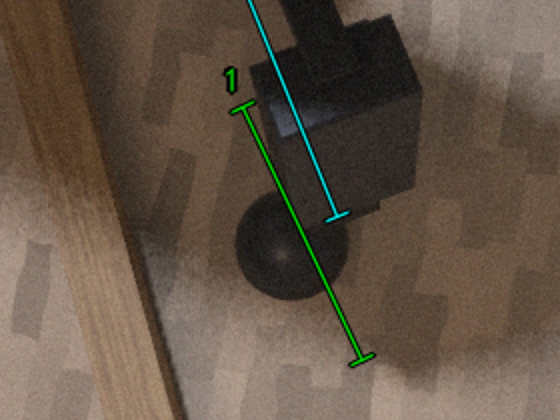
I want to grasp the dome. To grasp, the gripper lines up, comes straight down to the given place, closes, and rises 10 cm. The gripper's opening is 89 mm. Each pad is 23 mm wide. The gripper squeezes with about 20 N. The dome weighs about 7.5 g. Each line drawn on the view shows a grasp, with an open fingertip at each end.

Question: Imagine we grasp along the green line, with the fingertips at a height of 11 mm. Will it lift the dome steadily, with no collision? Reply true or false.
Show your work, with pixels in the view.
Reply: Open fingertips: (242, 107) and (362, 360)
Way in: clear.
The fingers overlap it by 7 mm from their tips.
They meet a corner or a slope.
That's too steep for friction to hold.
Answer: false
